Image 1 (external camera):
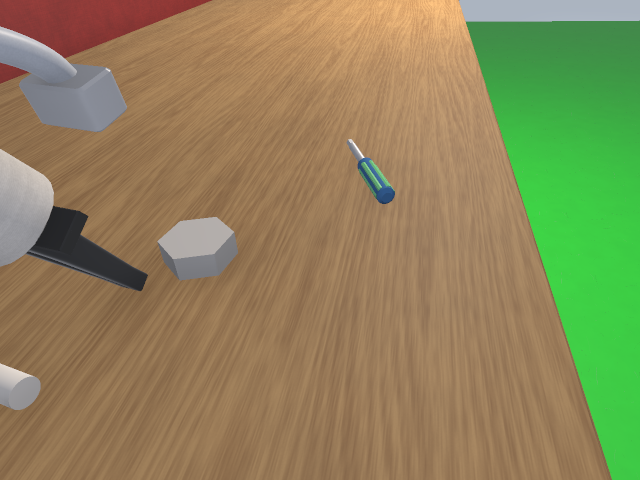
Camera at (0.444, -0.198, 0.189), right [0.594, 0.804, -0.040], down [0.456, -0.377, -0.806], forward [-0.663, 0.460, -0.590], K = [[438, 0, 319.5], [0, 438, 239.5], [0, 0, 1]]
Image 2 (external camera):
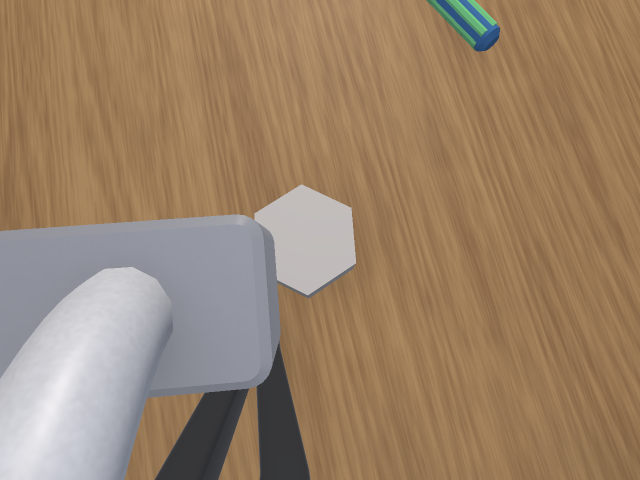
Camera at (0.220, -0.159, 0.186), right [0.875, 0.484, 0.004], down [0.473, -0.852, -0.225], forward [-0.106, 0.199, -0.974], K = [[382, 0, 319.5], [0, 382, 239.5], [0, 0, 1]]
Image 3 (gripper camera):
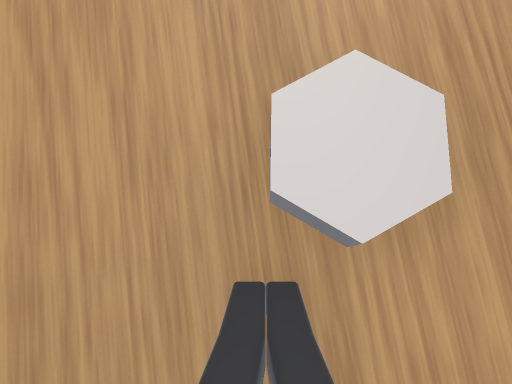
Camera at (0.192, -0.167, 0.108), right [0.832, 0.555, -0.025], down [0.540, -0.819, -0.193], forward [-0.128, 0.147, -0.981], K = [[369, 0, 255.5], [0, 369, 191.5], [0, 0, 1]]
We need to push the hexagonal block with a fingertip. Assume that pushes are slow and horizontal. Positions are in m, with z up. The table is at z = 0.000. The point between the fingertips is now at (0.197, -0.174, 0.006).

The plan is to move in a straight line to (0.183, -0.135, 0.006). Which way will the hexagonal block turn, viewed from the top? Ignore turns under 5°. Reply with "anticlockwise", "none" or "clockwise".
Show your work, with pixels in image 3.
The push goes from (265, 299) to (298, 153).
In image 3, it goes mostly up.
The center of mass is at (350, 152).
The push's line passes left of the center of mass.
Pushing up, left of the center of mass, turns it clockwise.
Answer: clockwise

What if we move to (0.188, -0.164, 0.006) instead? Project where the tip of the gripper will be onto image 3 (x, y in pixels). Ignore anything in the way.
(257, 248)

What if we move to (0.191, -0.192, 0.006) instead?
(208, 344)

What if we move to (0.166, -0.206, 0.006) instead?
(99, 333)
